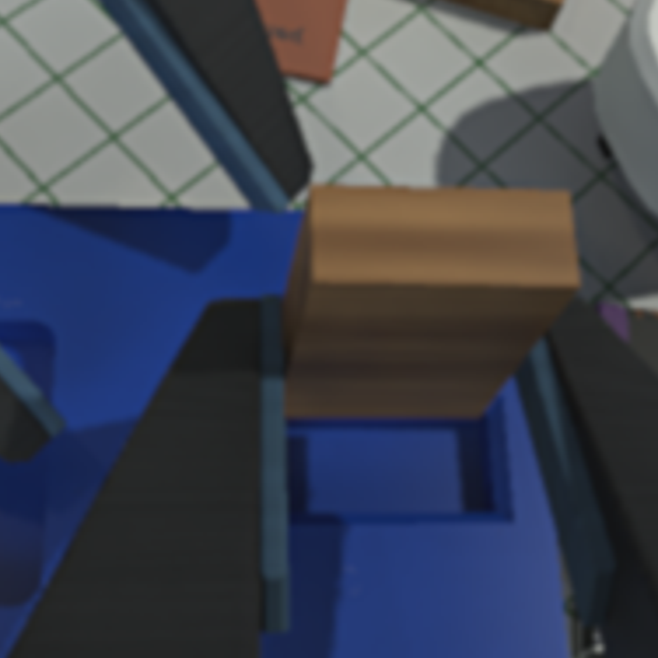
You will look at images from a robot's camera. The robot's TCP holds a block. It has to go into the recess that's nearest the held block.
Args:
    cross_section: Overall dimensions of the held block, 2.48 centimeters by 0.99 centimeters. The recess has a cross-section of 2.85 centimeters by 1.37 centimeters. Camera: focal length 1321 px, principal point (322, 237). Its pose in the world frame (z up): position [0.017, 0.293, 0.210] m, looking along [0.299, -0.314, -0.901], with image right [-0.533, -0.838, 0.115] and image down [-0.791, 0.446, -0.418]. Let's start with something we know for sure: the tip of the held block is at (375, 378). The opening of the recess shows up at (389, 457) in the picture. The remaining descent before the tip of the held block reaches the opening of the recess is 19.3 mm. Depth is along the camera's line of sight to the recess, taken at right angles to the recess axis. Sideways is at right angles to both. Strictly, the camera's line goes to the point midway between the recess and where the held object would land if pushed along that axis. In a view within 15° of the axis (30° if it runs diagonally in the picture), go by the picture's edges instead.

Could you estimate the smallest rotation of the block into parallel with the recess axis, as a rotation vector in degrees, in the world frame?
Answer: [0, 0, 0]
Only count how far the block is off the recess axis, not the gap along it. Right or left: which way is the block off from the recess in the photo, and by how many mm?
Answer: Left, 6.2 mm
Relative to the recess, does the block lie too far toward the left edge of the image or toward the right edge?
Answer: It lies too far toward the left edge.
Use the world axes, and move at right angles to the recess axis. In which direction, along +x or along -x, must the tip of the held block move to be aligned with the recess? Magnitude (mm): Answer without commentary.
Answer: -x, 6.2 mm
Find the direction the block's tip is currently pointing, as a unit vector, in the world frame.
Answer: [0.01, 0.00, -1.00]
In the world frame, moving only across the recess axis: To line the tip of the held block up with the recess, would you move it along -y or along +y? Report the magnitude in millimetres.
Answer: -y, 1.7 mm
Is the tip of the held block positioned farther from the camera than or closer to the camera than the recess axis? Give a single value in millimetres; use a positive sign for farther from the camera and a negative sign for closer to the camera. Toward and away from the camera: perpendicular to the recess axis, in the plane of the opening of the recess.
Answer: 1.6
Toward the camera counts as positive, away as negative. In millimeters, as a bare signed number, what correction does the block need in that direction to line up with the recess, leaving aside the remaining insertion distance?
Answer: 1.6
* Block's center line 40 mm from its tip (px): (440, 244)
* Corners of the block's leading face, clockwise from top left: (273, 338), (472, 341), (478, 418), (274, 417)
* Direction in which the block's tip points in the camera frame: [-0.12, 0.41, 0.90]
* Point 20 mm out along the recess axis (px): (416, 413)
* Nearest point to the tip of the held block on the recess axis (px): (415, 414)
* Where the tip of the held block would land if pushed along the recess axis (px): (353, 425)
